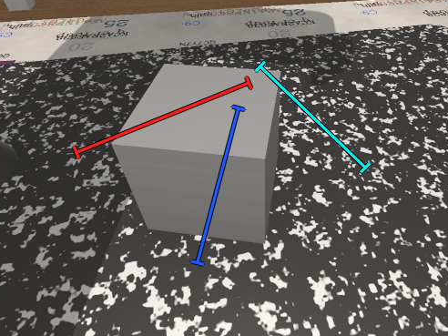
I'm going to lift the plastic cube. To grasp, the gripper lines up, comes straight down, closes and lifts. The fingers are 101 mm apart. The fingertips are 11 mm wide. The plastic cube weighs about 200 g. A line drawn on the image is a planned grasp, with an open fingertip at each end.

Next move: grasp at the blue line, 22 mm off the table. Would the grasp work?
Yes
